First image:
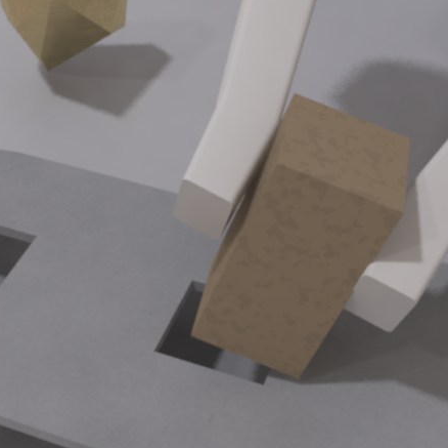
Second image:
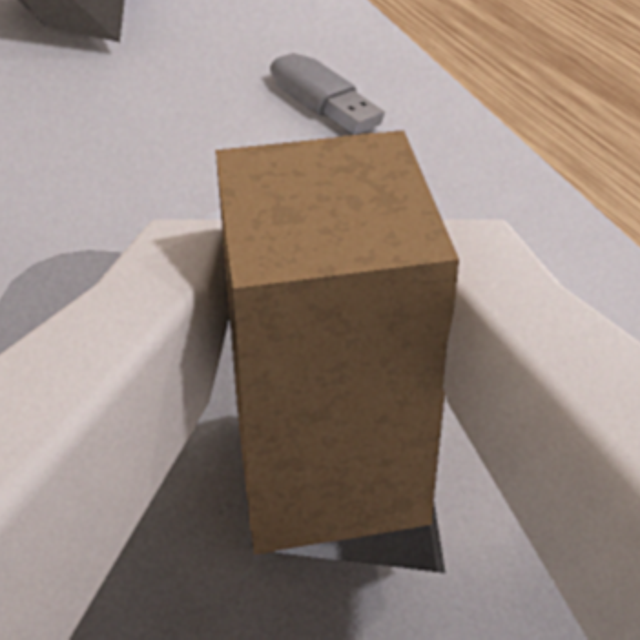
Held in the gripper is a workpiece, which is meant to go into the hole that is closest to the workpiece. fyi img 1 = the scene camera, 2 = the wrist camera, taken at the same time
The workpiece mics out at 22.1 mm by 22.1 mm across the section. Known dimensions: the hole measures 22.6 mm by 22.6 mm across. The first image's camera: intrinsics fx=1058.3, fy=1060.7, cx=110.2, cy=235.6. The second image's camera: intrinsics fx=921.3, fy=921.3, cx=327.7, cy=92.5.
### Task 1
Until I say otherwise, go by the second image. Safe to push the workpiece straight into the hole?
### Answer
No. Tilt the workpiece's top 13 deg right and 9 deg to the far side, pivoting on its bottom. Roll it 8 deg clockwise, as seen from its top. Move the workpiece 4.5 mm right and 2.6 mm to the far side. Then slide it straight in.
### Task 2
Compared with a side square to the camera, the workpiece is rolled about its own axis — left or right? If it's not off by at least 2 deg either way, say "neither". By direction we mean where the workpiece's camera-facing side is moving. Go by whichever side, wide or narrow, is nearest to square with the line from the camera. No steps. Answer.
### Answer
Right
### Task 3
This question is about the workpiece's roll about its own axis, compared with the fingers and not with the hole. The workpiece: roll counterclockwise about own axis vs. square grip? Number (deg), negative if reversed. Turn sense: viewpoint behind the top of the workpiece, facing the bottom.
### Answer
10
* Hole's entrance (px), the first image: (226, 329)
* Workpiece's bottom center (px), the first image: (253, 318)
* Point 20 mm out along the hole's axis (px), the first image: (233, 255)
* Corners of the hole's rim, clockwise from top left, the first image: (192, 280), (295, 309), (263, 385), (153, 351)
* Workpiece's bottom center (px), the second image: (328, 461)
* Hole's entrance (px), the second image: (355, 484)
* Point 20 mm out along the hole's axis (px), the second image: (399, 383)
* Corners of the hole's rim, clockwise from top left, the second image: (275, 405), (422, 428), (445, 573), (273, 551)
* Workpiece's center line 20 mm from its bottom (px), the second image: (328, 357)
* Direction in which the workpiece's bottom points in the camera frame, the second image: [0.00, 0.84, 0.55]
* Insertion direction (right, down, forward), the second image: [-0.27, 0.84, 0.48]
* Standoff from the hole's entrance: 4.7 mm
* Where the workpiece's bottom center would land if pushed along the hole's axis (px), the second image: (318, 483)
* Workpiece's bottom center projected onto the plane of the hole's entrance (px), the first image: (251, 334)
